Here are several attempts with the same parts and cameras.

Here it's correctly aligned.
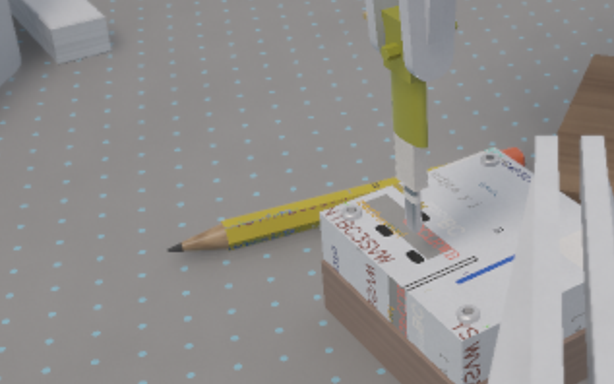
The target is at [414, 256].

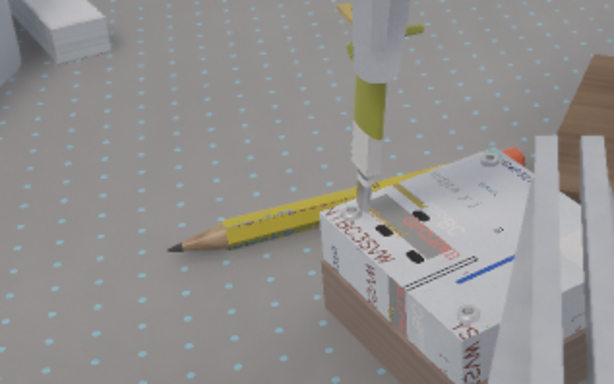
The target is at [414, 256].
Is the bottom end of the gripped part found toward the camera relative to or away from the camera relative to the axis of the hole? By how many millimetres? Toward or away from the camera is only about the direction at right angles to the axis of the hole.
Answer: Away, 17.3 mm
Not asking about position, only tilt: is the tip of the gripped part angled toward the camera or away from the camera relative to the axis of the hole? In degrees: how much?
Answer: Away, 5.6°
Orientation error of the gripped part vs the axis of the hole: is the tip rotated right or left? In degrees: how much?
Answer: Left, 5.6°
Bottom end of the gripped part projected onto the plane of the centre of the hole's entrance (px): [363, 216]
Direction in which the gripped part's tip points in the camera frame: [-0.14, 0.81, 0.57]
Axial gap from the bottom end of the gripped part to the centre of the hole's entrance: 2.4 mm

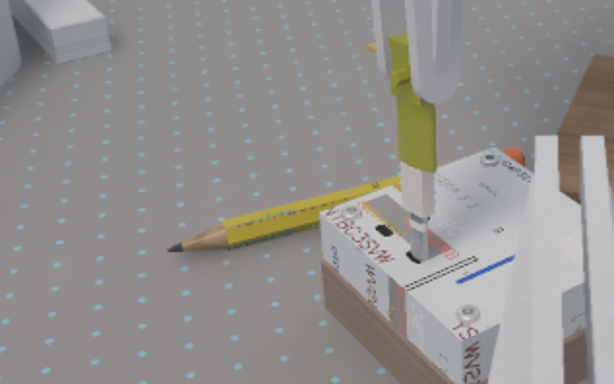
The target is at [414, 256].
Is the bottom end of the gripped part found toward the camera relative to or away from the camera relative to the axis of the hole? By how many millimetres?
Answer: Toward, 1.1 mm
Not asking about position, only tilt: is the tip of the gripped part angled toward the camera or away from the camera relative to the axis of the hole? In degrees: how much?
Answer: Toward, 6.1°
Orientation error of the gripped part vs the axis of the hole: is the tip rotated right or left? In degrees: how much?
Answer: Left, 0.2°
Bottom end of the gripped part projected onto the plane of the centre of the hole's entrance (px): [420, 259]
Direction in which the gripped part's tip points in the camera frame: [-0.02, 0.91, 0.41]
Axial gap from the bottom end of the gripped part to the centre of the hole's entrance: 0.3 mm

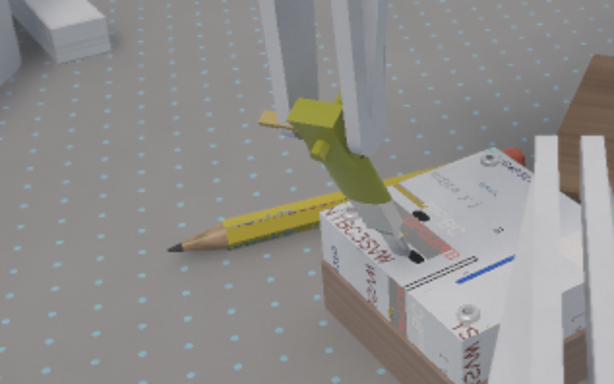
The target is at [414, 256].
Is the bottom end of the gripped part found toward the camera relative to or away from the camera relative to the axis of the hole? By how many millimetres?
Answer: Toward, 1.5 mm
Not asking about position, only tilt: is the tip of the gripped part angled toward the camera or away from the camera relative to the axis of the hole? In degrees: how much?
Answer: Away, 21.0°
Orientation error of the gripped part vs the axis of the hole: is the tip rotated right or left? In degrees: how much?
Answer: Right, 17.1°
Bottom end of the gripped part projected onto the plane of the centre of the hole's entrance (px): [403, 261]
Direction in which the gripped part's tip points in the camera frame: [0.23, 0.59, 0.78]
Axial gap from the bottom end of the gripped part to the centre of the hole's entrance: 2.3 mm
